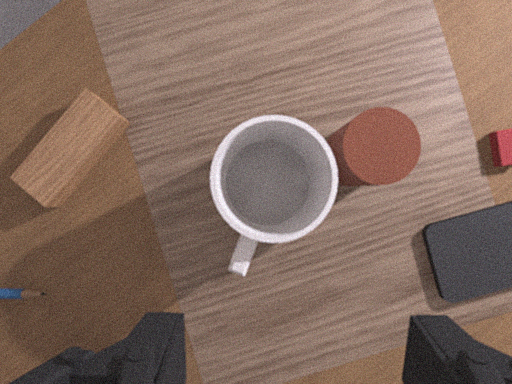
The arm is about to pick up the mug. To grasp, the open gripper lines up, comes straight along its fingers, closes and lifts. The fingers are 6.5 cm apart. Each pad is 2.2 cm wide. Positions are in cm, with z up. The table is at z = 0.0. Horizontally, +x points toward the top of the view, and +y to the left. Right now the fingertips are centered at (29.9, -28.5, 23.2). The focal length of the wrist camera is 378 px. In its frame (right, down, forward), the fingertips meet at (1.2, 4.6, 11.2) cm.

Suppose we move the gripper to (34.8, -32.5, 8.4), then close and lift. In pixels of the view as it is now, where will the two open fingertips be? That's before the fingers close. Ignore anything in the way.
(281, 187) and (375, 188)

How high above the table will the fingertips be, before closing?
8.4 cm

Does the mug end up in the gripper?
Yes

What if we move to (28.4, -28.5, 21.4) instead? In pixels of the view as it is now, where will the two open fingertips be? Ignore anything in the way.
(194, 369) and (384, 370)
